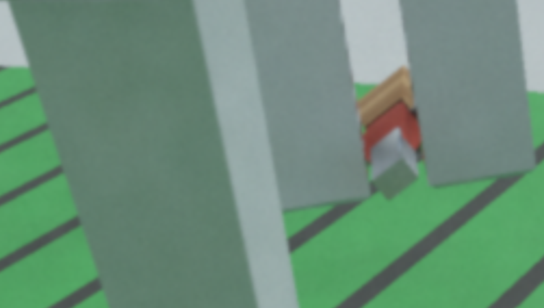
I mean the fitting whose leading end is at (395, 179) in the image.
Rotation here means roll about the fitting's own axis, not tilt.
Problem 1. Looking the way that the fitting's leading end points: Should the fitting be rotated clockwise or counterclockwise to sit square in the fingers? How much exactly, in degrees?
29° counterclockwise

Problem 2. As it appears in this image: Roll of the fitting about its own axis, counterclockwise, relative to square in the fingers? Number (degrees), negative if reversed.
29
